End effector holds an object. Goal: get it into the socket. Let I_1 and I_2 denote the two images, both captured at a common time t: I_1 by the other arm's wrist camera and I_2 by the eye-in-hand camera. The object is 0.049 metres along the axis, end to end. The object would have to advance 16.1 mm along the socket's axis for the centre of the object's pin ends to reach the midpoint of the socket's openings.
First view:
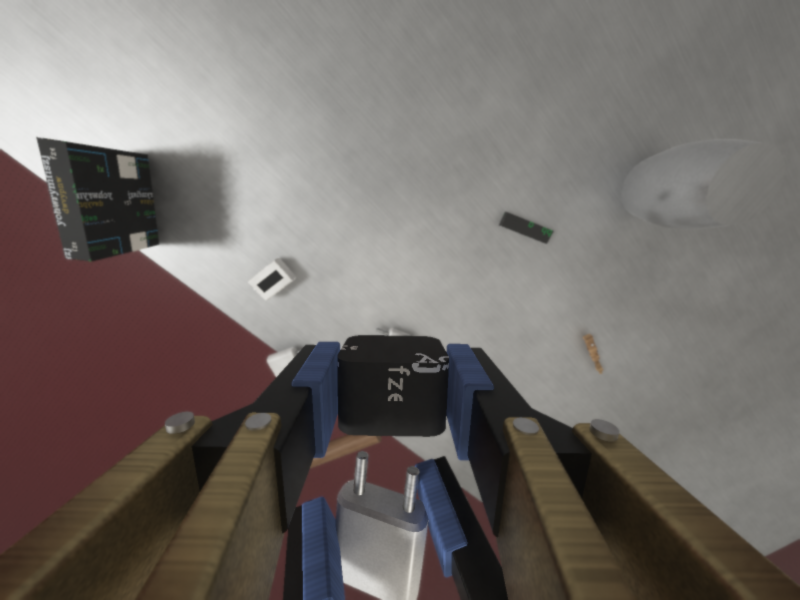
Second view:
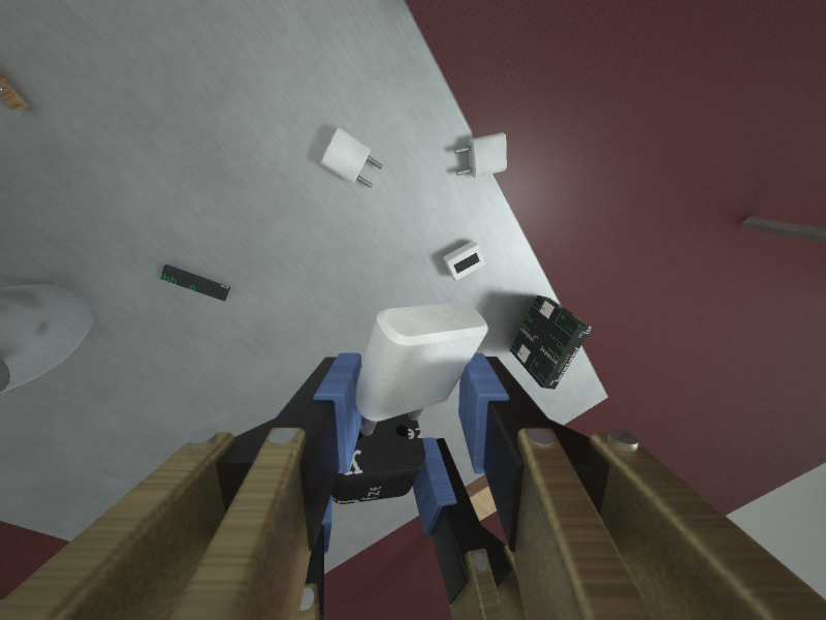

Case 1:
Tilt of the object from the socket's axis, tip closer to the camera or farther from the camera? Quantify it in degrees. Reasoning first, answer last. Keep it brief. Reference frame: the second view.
Tip at (390, 423)
30 mm back along its center line: (416, 366)
If it were straight, that would be at (408, 366)
The difference has a component of 3.0 px farther from the camera
At about 2.41 px/mm, that's 3.0 / 2.41 = 1.2 mm
Its tail end leans asin(1.2 / 30) = 2° that way, so its tip points closer to the camera
Answer: 2 degrees closer
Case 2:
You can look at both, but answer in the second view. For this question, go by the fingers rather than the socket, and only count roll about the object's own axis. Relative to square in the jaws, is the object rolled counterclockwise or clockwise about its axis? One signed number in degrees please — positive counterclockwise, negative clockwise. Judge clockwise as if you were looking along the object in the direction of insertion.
29
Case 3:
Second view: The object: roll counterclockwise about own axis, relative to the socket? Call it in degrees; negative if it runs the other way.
17
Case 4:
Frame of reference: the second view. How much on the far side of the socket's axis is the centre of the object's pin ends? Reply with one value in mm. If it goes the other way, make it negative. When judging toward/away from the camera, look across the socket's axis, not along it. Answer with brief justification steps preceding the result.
The second view: tip at (390, 423), socket at (379, 432)
The first view: tip at (387, 461), socket at (390, 410)
Let g be the gap along the axis, d the offset away from the second view's camera, and s the offset to the right in the second view
s ≈ 3.0 mm
In the second view it looks 4.0 mm out along the axis: 0.53 g + 0.85 d - 0.02 s = 4.0
In the first view it looks 17.0 mm out along the axis: 0.88 g - 0.44 d + 0.19 s = 17.0
Solving: g = 16.1 mm, d = -5.2 mm
Answer: -5.2
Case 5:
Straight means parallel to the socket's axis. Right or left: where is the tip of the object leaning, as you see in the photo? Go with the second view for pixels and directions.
left
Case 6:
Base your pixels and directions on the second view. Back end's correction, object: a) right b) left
b
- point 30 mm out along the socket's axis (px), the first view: (389, 484)
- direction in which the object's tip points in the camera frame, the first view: [0.10, -0.98, -0.16]
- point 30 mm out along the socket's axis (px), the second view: (393, 384)
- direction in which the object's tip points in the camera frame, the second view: [-0.29, 0.78, 0.56]
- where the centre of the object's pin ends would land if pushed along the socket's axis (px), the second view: (383, 446)
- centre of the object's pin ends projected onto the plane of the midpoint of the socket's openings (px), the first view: (387, 419)
